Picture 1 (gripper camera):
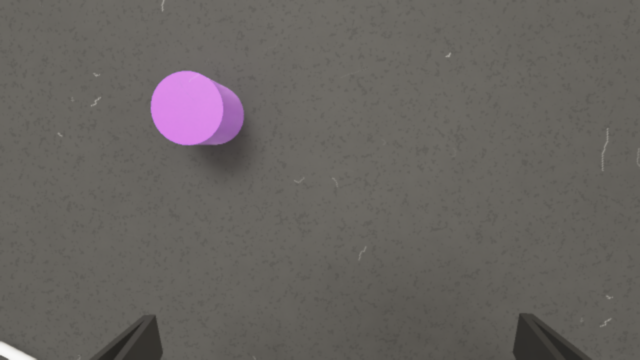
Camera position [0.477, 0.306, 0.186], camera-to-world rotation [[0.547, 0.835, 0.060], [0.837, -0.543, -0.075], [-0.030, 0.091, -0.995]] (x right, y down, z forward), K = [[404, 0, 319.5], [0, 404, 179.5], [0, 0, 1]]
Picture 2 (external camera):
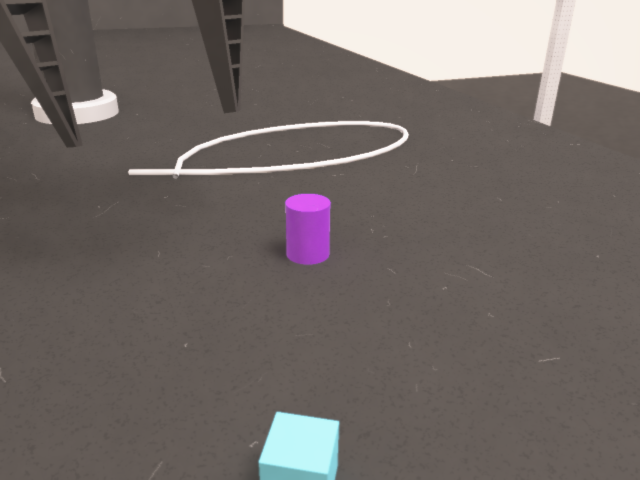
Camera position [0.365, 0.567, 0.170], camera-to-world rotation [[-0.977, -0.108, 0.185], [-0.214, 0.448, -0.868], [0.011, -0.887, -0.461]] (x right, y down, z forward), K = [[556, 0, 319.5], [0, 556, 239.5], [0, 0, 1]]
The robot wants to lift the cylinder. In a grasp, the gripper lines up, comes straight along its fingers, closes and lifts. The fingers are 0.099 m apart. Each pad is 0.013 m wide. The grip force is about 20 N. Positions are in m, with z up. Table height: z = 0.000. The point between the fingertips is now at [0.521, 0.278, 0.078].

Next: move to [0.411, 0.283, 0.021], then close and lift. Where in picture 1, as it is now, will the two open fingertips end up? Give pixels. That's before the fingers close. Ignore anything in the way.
[74, 40] and [318, 33]

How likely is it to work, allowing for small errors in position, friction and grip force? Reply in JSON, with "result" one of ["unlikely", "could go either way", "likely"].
{"result": "unlikely"}
